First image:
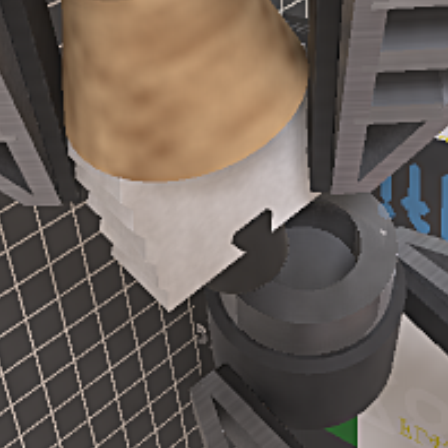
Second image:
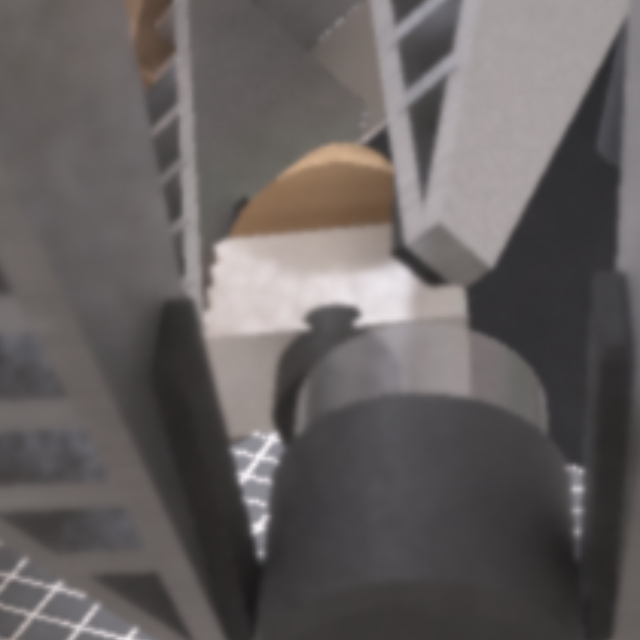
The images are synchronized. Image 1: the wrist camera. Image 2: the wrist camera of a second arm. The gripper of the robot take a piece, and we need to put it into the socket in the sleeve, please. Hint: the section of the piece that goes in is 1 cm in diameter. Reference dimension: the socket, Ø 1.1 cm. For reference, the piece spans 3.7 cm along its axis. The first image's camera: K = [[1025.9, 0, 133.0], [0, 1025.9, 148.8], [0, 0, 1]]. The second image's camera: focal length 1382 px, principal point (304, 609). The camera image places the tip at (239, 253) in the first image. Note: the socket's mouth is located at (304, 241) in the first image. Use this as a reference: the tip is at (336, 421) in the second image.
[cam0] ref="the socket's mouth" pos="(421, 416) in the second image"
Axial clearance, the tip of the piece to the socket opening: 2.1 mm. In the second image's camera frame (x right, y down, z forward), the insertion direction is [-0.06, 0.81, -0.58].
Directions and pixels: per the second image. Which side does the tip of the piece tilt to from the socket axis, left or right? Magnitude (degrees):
1.4° right
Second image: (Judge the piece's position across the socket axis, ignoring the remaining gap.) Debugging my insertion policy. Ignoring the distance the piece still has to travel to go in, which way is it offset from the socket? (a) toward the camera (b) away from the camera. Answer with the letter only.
b
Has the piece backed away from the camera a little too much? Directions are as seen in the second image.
Yes
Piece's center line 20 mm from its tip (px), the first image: (190, 109)
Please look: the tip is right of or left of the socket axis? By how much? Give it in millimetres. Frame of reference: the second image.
6 mm left
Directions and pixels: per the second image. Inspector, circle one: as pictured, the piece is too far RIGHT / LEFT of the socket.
Left
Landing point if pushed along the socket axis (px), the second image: (335, 441)
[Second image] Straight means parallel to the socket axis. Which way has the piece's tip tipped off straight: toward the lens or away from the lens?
Toward the lens, by 12.0°.
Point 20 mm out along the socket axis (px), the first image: (308, 118)
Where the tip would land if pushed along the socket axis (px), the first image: (239, 264)
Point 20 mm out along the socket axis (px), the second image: (423, 237)
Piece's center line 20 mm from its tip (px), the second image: (340, 289)
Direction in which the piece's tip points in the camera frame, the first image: [0.28, 0.68, 0.68]
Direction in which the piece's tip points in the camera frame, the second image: [-0.04, 0.67, -0.74]
